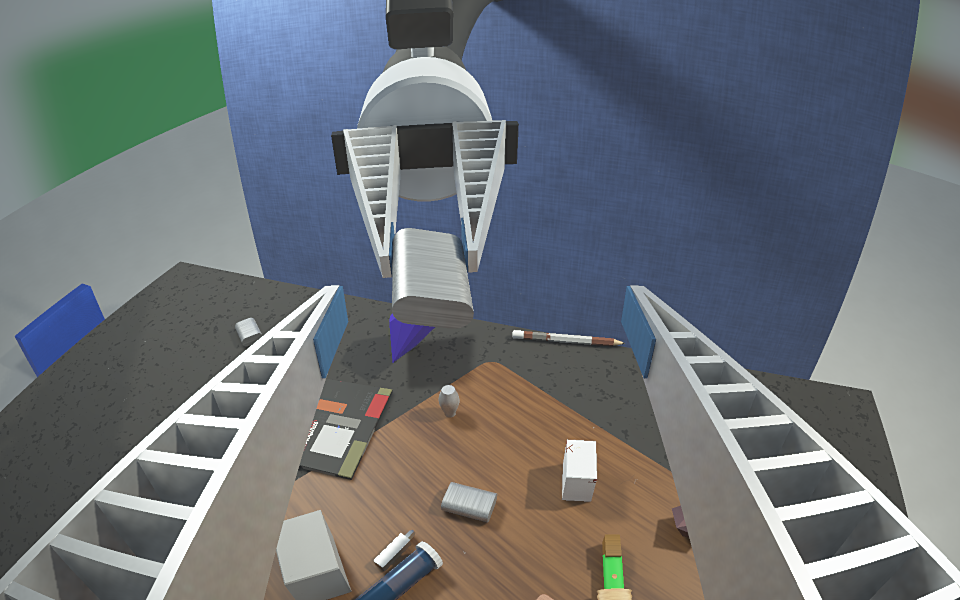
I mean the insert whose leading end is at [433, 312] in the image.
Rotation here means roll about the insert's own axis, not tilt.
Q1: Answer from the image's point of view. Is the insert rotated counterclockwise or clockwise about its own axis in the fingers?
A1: clockwise
